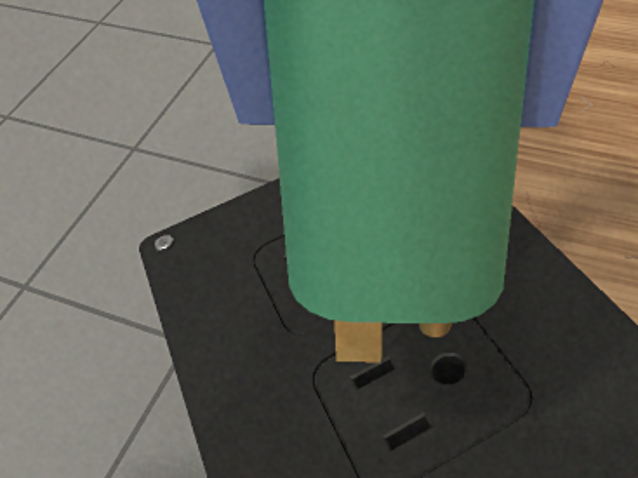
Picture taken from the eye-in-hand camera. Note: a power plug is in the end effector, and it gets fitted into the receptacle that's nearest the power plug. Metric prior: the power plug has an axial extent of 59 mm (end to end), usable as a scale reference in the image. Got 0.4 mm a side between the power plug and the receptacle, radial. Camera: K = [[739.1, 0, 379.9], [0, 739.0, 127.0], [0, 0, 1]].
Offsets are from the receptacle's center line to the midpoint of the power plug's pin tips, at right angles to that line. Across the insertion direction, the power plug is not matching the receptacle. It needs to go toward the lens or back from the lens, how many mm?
Back from the lens, 1.2 mm.

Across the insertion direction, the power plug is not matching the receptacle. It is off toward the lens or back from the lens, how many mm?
Toward the lens, 1.2 mm.

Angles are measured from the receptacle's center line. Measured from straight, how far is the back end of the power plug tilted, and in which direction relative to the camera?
3°, away from the camera

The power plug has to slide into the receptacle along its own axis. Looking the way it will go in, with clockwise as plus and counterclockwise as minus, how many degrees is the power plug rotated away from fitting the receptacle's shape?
+27°

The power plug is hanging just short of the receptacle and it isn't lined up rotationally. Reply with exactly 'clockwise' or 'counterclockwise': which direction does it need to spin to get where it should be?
counterclockwise

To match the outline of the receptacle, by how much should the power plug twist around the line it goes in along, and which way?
Anticlockwise, 27°.

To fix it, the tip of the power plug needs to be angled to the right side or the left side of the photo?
It needs to be angled to the right side.

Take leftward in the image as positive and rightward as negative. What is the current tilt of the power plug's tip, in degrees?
11°

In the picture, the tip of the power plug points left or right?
left

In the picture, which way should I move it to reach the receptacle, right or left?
right

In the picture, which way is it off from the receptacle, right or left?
left

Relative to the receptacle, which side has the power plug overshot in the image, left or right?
Left
